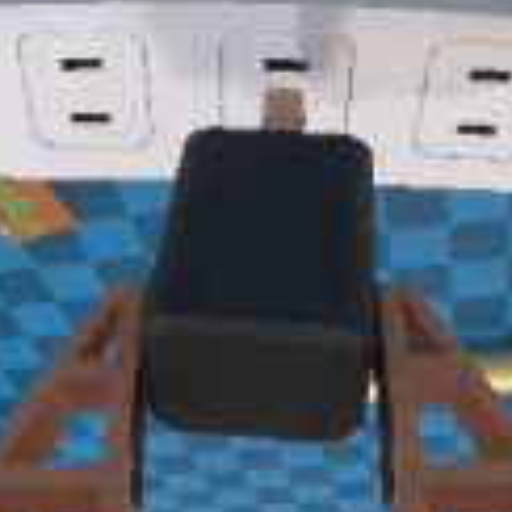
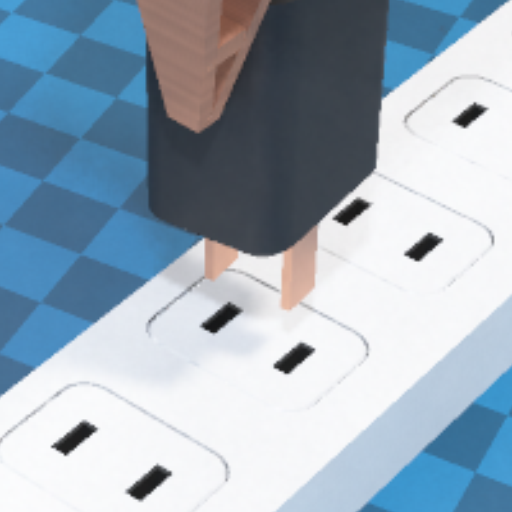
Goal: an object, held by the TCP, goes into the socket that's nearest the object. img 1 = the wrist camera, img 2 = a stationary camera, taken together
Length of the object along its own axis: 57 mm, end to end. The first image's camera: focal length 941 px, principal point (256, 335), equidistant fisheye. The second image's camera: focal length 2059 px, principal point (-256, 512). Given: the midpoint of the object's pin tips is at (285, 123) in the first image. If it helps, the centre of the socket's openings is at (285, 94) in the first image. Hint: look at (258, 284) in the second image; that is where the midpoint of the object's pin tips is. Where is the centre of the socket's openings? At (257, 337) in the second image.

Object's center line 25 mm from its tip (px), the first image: (273, 221)

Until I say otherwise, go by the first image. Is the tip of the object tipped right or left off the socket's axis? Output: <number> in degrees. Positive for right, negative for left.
4

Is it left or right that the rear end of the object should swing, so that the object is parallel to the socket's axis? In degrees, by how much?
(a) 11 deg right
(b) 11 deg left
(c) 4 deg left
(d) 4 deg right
d

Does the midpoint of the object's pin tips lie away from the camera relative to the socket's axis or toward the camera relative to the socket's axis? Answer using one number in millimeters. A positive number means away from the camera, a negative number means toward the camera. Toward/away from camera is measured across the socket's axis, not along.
-2

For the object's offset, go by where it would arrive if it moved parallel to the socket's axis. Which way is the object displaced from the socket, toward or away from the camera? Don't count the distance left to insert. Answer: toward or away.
toward
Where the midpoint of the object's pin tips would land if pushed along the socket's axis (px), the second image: (248, 333)

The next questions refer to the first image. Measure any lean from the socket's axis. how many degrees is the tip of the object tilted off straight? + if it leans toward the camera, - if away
-7°
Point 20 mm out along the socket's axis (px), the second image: (282, 229)
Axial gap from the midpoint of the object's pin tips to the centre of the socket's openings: 9 mm
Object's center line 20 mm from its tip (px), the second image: (262, 169)
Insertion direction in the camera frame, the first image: [0.03, -0.82, 0.57]
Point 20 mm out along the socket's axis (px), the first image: (284, 175)
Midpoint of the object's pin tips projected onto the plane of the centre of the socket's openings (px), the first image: (285, 87)

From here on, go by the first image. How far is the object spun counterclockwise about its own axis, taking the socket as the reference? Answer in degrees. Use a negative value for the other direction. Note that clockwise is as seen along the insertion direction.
1
